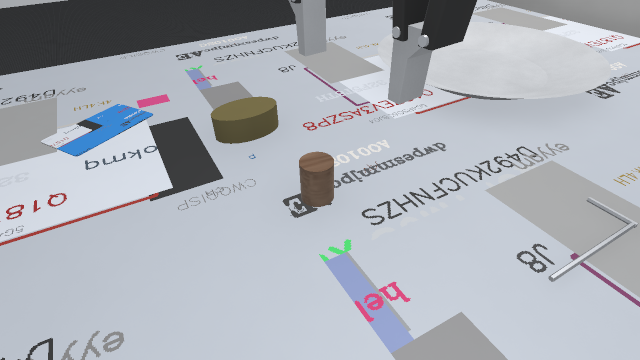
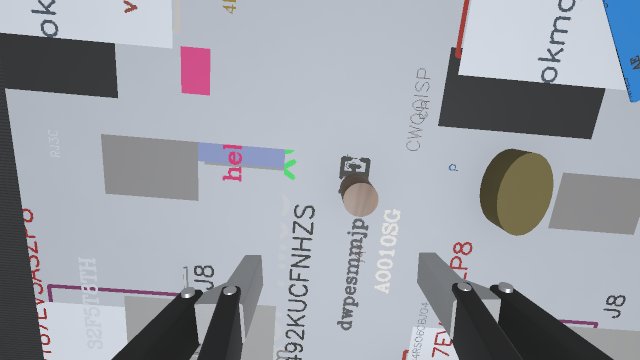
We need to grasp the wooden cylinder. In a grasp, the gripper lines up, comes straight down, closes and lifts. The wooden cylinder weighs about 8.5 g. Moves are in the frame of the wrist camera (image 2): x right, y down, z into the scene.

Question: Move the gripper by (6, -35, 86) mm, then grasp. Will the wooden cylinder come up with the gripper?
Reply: Yes.

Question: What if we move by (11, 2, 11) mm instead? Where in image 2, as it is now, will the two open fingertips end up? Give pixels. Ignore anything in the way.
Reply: (287, 268) and (432, 266)

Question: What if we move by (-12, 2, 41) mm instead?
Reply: (255, 253) and (376, 252)
